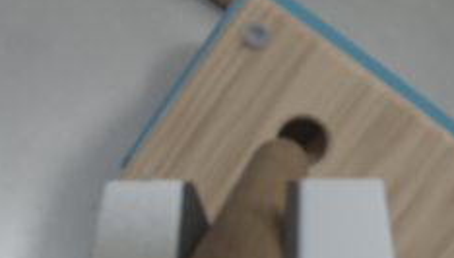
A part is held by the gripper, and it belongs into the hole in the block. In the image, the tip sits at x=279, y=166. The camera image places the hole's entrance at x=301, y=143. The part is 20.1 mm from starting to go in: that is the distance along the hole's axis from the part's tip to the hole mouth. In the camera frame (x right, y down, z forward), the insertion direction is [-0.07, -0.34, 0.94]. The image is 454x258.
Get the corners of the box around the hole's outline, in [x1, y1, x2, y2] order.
[275, 117, 328, 169]
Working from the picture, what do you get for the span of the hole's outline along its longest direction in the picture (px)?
53
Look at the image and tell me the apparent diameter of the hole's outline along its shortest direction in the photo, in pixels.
51
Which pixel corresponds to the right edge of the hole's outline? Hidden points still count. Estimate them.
x=328, y=143
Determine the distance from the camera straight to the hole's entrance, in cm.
14.7 cm
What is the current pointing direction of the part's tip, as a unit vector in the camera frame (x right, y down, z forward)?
[0.00, -0.34, 0.94]
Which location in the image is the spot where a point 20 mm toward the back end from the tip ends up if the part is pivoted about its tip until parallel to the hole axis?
x=278, y=197
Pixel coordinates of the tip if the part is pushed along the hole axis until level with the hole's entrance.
x=280, y=143
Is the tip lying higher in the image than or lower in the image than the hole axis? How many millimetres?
0.2 mm higher
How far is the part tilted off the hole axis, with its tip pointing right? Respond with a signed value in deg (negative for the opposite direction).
4
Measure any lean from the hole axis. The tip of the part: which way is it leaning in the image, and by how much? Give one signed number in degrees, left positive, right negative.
-4°
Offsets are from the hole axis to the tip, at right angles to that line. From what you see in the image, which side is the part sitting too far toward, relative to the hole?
The left
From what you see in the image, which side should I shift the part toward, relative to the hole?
The right
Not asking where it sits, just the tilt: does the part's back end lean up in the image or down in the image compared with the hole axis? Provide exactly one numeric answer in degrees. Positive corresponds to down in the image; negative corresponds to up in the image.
0
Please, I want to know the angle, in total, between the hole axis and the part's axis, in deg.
4
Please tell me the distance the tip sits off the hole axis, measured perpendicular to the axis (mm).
3.8
